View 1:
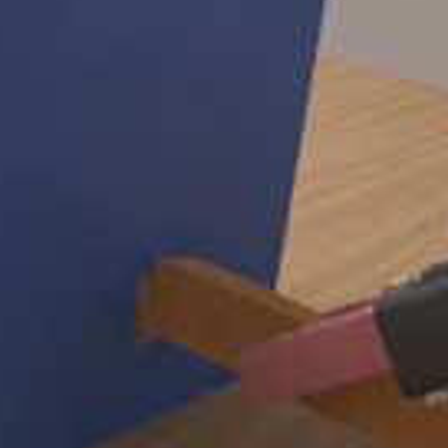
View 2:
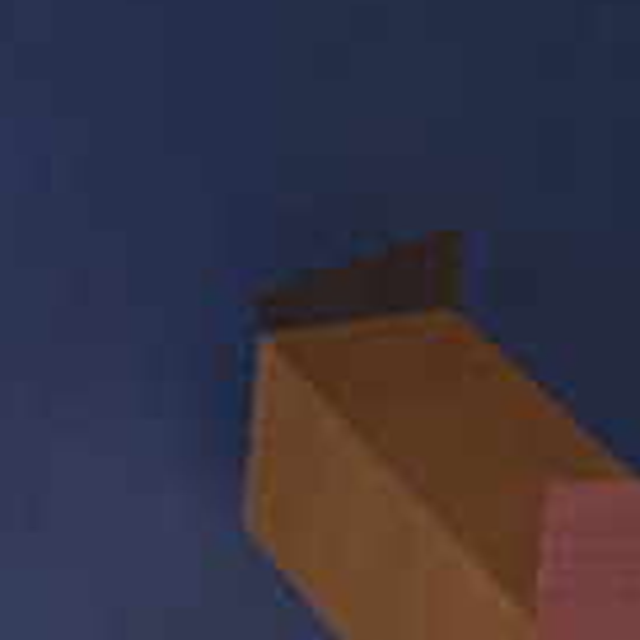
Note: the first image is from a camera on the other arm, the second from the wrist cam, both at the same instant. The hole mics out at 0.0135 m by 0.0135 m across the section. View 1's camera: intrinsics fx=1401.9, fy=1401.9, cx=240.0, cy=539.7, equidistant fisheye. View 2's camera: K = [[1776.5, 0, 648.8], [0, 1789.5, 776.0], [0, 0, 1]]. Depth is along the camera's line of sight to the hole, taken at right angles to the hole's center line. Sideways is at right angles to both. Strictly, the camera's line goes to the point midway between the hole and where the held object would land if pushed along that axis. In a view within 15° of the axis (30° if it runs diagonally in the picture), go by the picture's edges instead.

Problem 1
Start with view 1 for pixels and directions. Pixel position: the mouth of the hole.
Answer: (157, 305)
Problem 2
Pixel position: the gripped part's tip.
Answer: (166, 290)
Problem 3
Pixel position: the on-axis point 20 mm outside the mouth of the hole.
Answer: (254, 345)
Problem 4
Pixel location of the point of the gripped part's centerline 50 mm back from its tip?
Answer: (415, 406)
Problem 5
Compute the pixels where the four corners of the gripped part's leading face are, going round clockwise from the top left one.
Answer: (155, 260), (193, 261), (176, 319), (137, 320)
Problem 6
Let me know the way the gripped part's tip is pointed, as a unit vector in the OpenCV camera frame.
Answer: [-0.78, -0.43, 0.46]
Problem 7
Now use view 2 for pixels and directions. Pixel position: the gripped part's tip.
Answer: (340, 410)
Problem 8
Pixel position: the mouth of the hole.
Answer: (381, 363)
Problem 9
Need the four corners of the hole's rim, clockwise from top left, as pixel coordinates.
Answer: (258, 293), (476, 221), (487, 424), (289, 499)
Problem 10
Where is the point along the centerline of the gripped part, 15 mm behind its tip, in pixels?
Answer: (486, 562)
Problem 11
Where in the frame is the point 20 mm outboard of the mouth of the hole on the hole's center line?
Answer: (575, 549)
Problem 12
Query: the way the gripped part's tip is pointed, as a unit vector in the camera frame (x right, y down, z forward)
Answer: [-0.59, -0.63, 0.51]
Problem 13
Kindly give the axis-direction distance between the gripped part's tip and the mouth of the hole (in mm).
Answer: 1.7 mm
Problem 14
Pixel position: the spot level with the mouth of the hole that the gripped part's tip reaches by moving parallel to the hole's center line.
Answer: (325, 394)
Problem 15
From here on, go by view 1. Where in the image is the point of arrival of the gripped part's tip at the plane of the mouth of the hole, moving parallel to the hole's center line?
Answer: (157, 287)
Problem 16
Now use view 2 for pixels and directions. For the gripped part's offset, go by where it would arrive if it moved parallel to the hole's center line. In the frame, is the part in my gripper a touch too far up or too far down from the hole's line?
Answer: down
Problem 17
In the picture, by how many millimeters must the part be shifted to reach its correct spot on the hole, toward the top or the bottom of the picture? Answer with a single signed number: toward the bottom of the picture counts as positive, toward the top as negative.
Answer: -3.5 mm
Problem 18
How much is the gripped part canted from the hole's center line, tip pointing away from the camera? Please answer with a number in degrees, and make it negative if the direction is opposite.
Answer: -3.2
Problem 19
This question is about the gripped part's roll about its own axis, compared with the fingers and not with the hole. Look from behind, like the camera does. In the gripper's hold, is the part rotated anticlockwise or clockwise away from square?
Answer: It's rotated clockwise by 12.6 degrees.
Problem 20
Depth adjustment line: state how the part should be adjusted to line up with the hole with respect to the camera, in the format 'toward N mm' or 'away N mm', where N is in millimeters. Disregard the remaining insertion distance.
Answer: away 1.3 mm
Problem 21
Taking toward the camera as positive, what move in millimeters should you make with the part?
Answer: -1.3 mm
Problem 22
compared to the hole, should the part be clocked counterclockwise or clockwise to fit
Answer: counterclockwise
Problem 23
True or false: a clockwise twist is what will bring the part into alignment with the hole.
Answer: False
